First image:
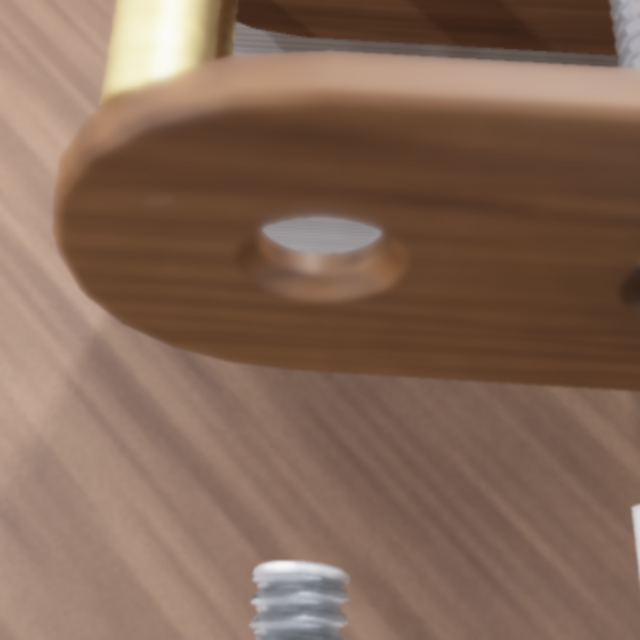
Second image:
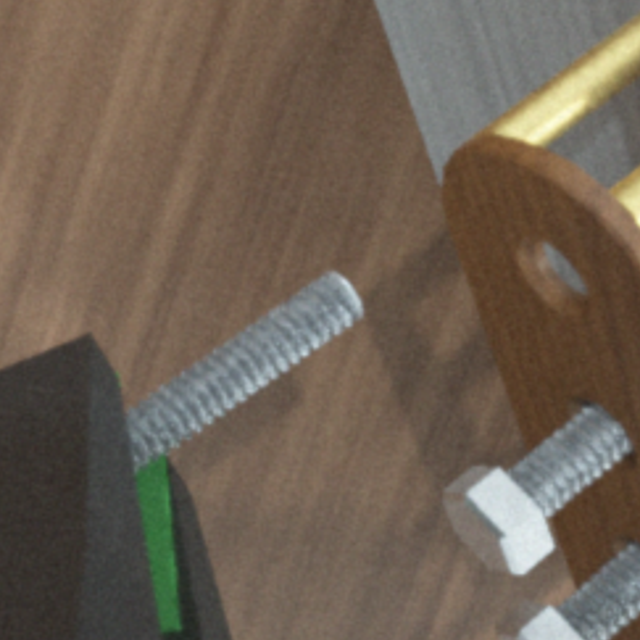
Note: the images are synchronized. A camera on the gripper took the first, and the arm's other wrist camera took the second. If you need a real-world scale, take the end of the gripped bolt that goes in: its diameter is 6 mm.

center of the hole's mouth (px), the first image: (320, 261)
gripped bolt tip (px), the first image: (301, 570)
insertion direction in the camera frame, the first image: [0.06, -0.87, 0.49]
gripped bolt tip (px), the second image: (345, 294)
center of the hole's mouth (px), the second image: (552, 278)
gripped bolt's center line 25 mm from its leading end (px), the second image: (142, 434)
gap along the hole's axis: 12.0 mm
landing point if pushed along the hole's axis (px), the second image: (435, 227)
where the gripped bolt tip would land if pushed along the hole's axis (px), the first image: (308, 385)
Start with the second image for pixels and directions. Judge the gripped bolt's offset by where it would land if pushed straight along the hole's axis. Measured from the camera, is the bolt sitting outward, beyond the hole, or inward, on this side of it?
Outward
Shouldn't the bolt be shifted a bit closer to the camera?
Yes
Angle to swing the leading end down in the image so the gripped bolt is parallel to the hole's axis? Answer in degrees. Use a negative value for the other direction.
-2
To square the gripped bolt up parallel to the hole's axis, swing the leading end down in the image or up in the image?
up
